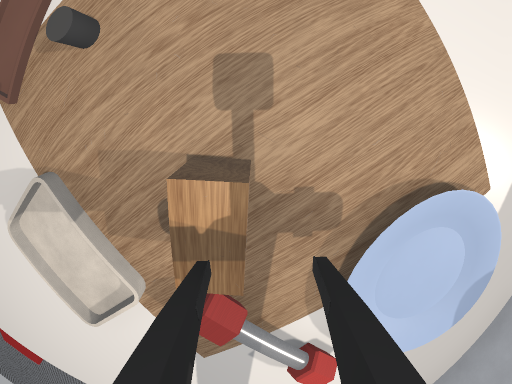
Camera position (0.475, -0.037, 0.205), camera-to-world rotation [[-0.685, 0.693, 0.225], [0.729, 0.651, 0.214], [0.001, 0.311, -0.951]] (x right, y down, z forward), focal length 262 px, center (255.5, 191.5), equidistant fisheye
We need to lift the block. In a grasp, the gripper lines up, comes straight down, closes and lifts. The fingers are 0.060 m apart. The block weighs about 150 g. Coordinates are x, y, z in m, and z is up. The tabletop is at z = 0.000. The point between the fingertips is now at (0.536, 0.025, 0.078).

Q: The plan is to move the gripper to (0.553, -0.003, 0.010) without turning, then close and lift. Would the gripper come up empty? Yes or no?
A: No
